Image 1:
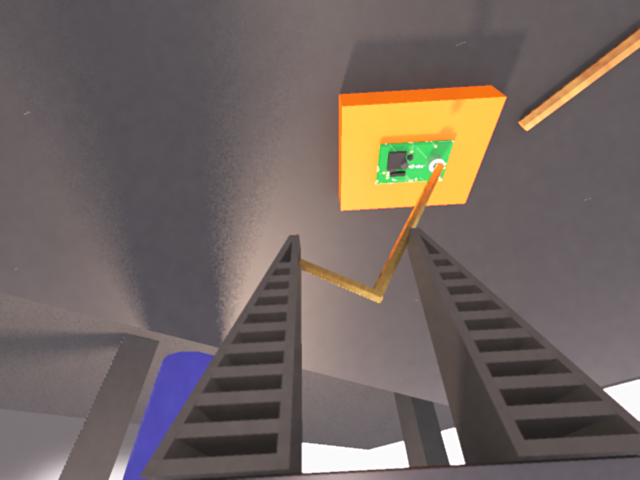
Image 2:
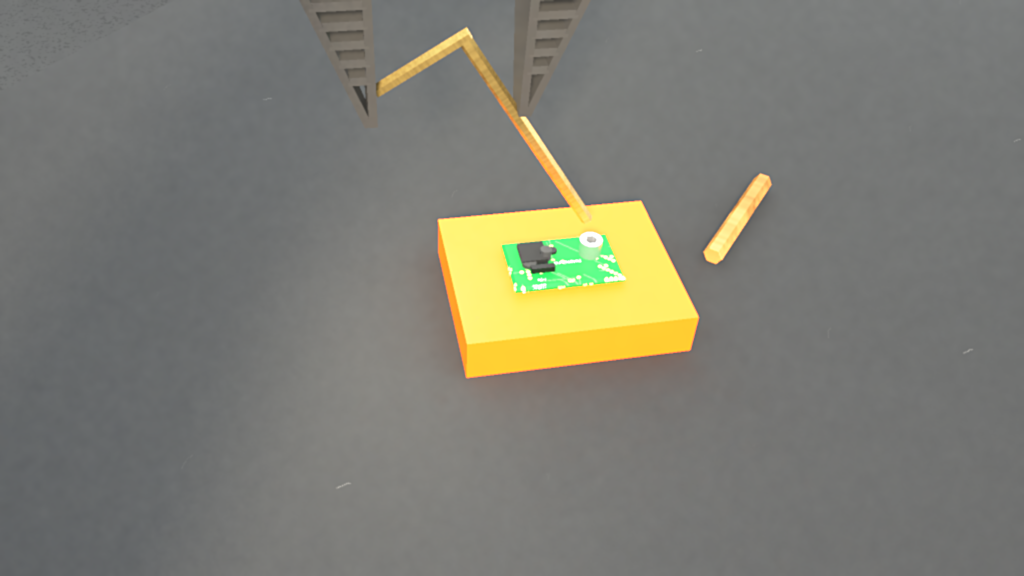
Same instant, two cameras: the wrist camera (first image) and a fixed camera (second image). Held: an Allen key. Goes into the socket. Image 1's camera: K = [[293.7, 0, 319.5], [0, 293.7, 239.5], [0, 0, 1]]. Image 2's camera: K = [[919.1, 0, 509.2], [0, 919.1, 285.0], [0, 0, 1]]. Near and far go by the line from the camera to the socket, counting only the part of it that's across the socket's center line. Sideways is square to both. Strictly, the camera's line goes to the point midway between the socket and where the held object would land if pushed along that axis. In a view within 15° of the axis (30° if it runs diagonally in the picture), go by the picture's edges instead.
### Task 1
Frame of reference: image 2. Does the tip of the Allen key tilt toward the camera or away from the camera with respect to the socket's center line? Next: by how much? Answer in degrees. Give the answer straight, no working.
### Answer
14° away
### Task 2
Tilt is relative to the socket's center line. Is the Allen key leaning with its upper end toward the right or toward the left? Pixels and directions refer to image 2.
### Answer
Its upper end is leaning toward the left.
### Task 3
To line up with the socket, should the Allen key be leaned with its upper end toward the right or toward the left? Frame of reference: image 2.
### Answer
Its upper end should be leaned toward the right.
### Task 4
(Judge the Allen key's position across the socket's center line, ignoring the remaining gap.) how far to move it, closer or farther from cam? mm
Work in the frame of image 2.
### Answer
closer, 3 mm
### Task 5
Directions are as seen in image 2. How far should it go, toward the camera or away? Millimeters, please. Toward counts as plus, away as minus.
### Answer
+3 mm
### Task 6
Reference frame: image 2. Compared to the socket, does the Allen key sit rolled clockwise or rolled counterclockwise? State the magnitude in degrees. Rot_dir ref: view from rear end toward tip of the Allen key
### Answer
Can't tell exactly from this view: probably between 10° clockwise and 19° counterclockwise. A closer look or another angle would help.
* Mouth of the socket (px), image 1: (436,165)
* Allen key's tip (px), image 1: (440,165)
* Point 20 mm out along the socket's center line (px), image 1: (450,188)
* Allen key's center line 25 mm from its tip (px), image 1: (426,194)
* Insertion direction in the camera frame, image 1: [-0.04, -0.71, 0.70]
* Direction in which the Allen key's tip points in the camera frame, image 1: [0.49, -0.66, 0.58]
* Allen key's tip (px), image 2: (587,219)
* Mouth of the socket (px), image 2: (591,239)
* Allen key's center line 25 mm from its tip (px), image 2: (555,172)
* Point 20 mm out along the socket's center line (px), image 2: (597,192)
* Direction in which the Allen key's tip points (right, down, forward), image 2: [0.47, 0.55, 0.69]
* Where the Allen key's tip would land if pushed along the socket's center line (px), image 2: (585,232)
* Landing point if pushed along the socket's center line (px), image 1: (436,159)
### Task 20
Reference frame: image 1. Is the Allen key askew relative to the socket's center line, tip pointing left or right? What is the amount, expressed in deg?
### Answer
26° right
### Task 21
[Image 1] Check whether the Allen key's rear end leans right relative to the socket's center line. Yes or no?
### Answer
No
